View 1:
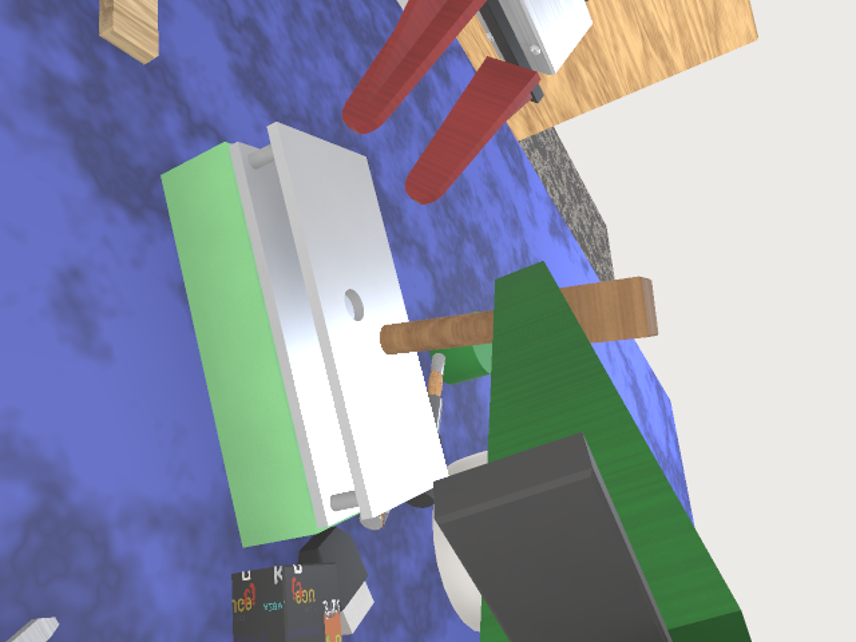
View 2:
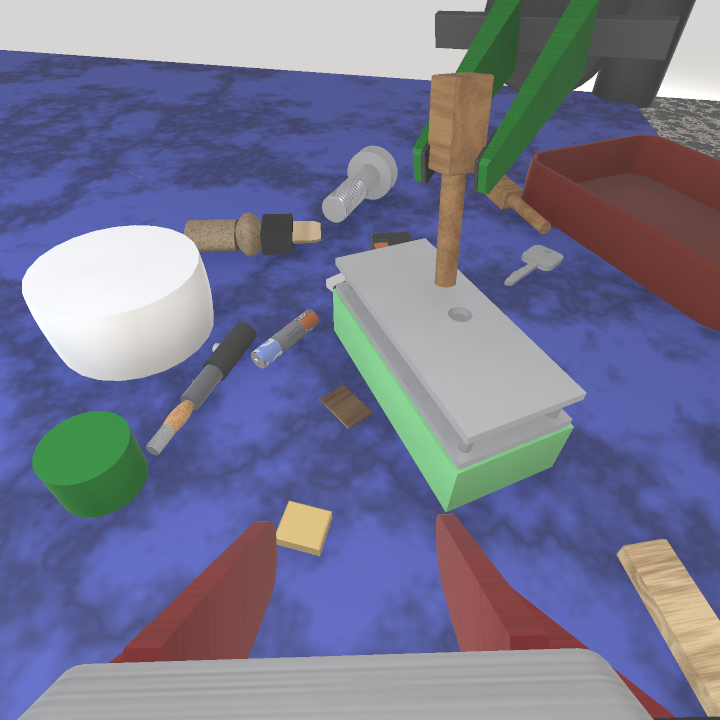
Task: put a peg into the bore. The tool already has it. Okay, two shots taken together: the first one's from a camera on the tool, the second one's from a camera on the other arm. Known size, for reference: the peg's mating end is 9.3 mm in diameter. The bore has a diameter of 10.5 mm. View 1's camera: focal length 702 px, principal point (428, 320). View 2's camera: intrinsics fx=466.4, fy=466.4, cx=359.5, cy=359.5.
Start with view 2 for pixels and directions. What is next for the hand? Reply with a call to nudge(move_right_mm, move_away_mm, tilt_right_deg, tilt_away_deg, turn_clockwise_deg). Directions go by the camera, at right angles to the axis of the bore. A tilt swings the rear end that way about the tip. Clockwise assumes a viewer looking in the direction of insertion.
nudge(9.0, -10.2, 5, -8, 0)

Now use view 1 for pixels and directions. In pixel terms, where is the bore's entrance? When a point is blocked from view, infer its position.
(354, 305)

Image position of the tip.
(387, 339)

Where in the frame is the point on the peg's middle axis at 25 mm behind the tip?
(461, 330)

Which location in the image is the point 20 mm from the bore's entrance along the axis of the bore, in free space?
(408, 285)

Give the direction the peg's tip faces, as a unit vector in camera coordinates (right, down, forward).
[-0.88, 0.12, 0.45]

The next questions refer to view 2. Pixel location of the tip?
(445, 282)

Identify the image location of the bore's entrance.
(460, 314)

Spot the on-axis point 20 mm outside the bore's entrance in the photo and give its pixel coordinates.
(468, 275)

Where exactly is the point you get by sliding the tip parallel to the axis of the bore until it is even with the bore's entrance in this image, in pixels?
(442, 297)

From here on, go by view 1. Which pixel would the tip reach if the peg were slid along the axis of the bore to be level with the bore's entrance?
(365, 346)
